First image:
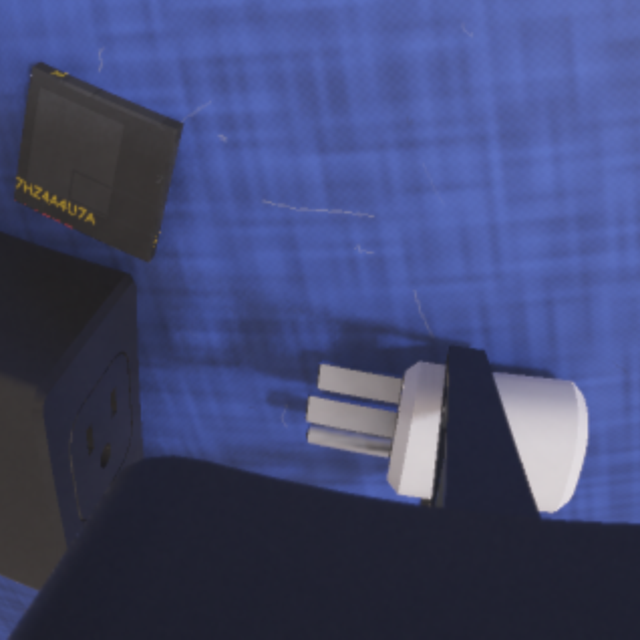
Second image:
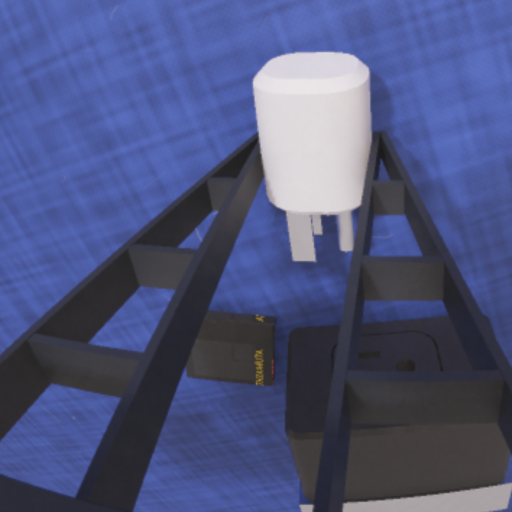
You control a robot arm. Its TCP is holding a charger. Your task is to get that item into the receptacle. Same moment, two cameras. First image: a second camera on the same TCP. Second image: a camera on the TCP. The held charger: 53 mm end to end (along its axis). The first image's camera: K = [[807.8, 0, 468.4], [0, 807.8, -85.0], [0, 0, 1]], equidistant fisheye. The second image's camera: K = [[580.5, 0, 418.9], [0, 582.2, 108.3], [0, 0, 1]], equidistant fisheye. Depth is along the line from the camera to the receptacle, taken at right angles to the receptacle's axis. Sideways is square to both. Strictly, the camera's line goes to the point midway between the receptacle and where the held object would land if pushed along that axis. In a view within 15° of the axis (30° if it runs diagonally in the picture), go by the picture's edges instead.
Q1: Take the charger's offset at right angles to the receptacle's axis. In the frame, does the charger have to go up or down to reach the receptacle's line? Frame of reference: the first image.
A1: It has to go down in the frame.

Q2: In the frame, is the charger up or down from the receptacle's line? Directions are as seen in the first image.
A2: It's up from the line in the frame.

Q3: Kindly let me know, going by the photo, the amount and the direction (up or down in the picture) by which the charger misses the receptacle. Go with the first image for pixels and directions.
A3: Up, 17.6 mm
